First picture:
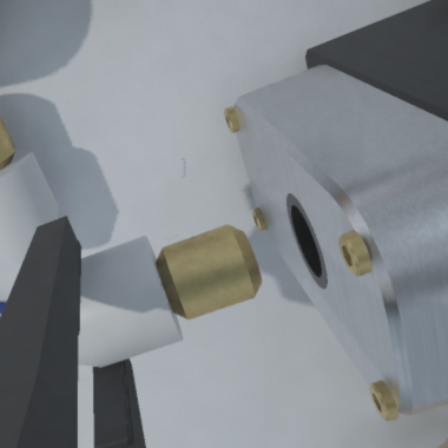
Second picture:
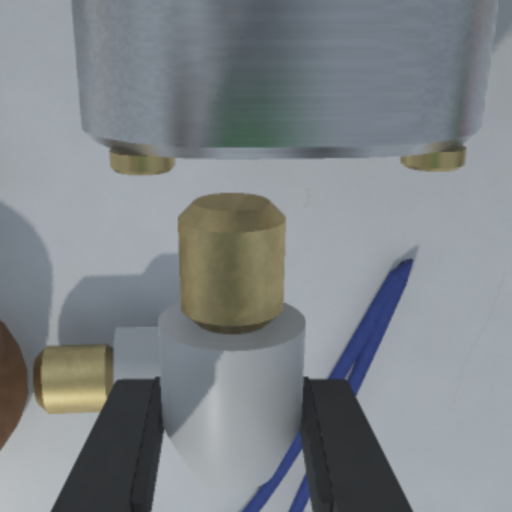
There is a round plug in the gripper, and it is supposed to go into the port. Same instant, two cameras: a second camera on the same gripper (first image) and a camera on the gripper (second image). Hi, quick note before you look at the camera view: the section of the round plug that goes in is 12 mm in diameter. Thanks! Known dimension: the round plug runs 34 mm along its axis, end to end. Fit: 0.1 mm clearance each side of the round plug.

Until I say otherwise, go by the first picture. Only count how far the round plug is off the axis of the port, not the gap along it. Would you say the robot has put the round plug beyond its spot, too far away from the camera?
No

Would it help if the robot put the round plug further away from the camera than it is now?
Yes

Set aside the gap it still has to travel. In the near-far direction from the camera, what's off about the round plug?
It's too near the camera.
